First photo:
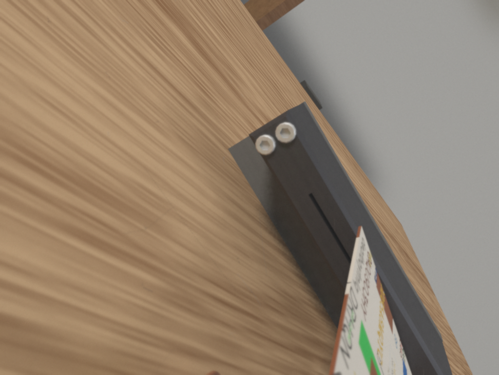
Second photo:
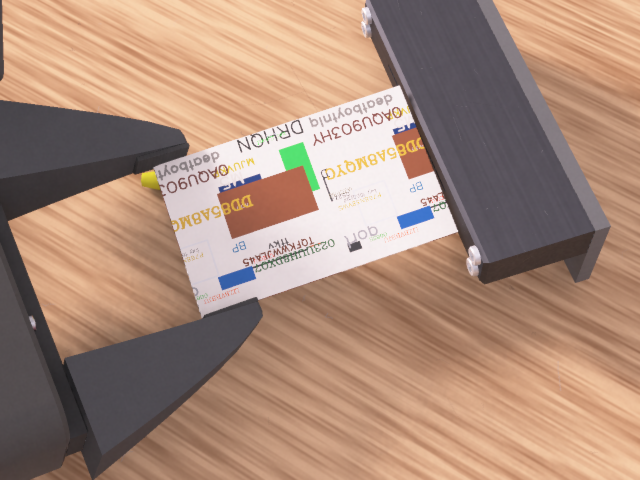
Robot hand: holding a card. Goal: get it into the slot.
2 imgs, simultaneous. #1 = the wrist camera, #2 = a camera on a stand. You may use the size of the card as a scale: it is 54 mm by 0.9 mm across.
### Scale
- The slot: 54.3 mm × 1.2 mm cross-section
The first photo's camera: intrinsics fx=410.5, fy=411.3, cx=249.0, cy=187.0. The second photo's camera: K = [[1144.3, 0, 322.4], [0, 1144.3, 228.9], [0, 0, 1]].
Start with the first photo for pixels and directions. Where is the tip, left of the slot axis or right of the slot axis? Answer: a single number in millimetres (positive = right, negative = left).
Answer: 9.6
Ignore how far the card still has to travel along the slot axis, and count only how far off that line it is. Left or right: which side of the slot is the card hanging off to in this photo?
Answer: right
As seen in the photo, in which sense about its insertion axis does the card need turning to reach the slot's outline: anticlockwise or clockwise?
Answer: anticlockwise
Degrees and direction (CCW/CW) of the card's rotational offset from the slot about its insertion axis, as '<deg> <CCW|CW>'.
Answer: 11 CW
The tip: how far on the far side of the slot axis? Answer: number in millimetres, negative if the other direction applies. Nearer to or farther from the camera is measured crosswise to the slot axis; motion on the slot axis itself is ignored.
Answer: 11.9
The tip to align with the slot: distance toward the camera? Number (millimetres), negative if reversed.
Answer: 11.9
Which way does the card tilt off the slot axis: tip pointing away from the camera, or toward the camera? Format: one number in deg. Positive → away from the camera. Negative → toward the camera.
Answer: -2
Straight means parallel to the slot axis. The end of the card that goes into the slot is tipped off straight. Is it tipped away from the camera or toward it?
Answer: toward
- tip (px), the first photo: [386, 303]
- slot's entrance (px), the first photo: [353, 266]
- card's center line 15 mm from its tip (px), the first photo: [385, 332]
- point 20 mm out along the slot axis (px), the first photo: [351, 297]
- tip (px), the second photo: [428, 157]
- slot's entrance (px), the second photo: [415, 126]
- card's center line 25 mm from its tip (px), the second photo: [356, 181]
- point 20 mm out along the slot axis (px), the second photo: [359, 142]
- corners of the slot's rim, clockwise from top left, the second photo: [389, 66], [444, 188], [444, 190], [389, 68]
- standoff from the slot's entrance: 1.5 mm
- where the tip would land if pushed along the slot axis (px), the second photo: [432, 156]
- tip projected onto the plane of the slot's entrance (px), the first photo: [386, 301]
